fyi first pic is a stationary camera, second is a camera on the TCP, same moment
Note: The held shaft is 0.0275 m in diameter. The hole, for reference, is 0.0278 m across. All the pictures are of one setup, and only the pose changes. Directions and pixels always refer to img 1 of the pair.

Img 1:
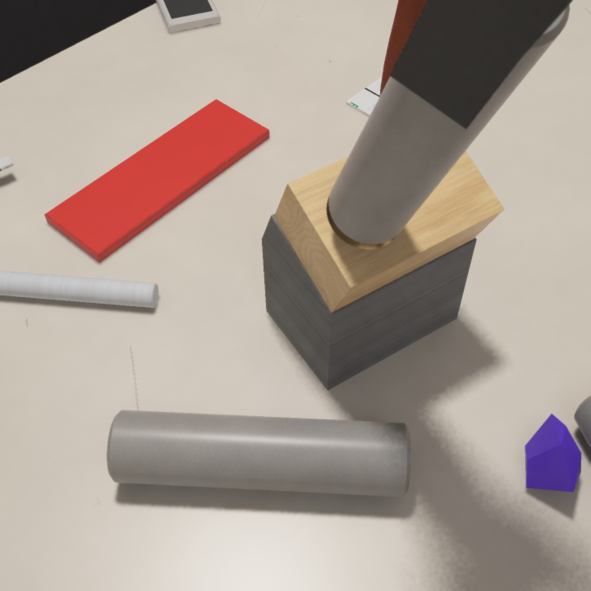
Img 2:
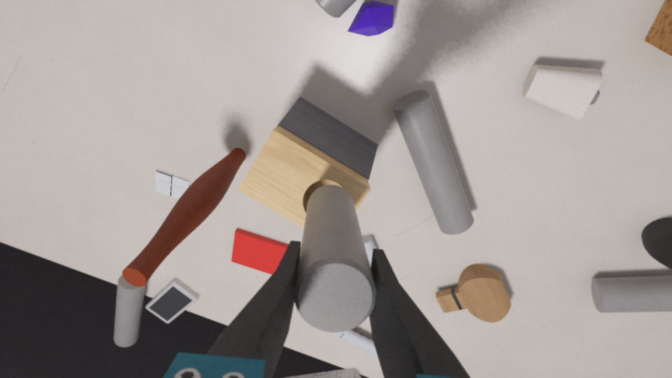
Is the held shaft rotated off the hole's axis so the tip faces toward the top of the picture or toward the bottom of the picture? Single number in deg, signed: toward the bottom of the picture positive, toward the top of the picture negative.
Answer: -1
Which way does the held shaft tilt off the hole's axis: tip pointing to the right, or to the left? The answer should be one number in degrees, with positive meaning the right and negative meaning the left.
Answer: +1
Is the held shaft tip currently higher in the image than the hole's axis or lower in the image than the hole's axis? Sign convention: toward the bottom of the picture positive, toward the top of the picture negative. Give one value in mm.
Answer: +2.8
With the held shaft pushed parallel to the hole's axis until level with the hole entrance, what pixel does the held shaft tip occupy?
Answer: [359, 219]
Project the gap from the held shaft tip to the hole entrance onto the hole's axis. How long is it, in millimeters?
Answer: 9.5 mm

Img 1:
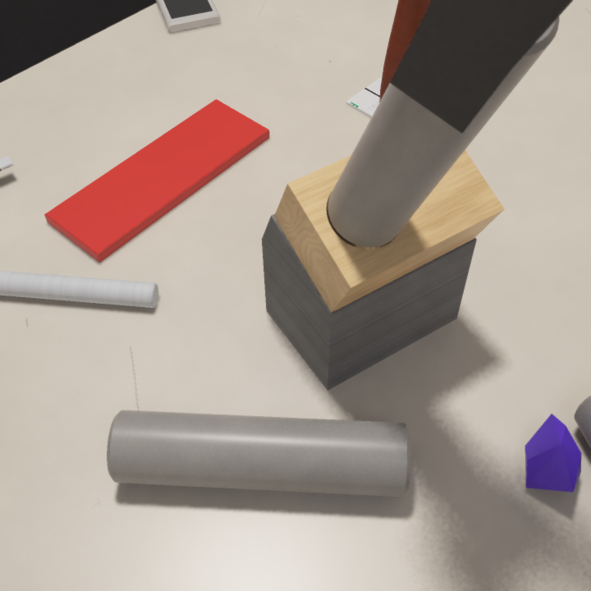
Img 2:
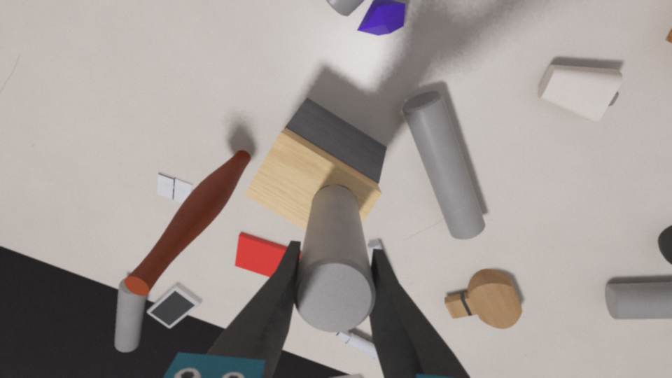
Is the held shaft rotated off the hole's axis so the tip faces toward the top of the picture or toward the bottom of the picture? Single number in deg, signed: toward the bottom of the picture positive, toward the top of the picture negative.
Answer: 0
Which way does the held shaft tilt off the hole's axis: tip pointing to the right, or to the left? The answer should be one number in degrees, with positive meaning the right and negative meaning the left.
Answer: 0
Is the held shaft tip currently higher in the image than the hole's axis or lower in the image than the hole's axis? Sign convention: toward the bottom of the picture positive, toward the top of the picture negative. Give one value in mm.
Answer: 0.0
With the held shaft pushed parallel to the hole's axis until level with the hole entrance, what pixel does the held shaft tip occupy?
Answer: [364, 212]
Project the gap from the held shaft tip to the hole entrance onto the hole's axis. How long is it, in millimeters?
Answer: 0.2 mm

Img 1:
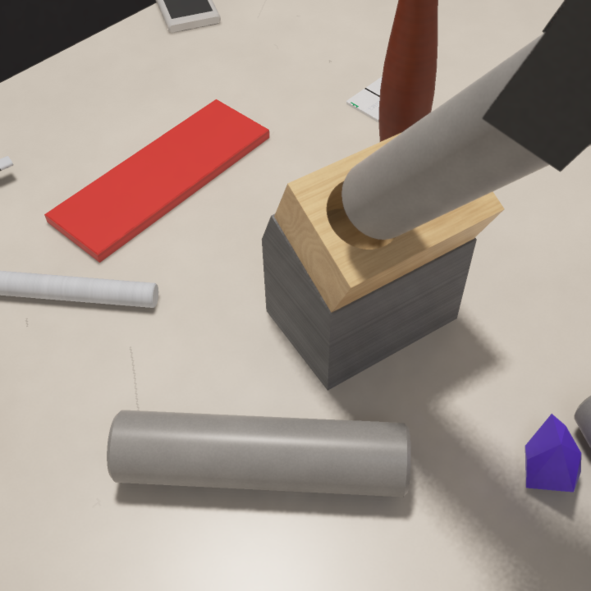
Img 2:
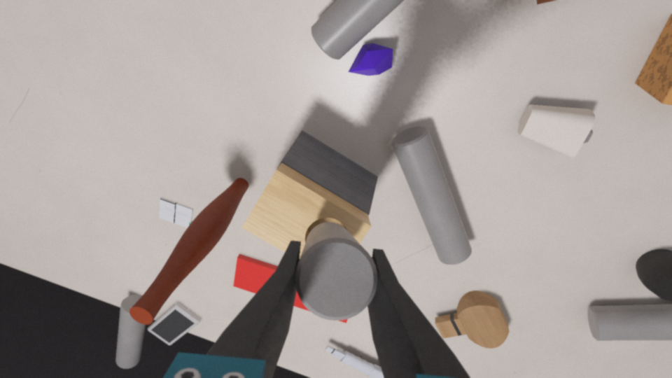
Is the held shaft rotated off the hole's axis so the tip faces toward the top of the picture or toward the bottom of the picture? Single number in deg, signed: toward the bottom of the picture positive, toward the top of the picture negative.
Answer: -8
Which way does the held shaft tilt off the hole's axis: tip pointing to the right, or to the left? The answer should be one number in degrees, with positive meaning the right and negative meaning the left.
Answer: -11
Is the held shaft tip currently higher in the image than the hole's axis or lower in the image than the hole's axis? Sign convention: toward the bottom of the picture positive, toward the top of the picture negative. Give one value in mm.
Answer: +1.9
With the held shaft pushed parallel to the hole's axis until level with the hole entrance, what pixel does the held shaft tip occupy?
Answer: [365, 217]
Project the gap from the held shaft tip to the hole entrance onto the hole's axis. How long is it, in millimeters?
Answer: 13.9 mm
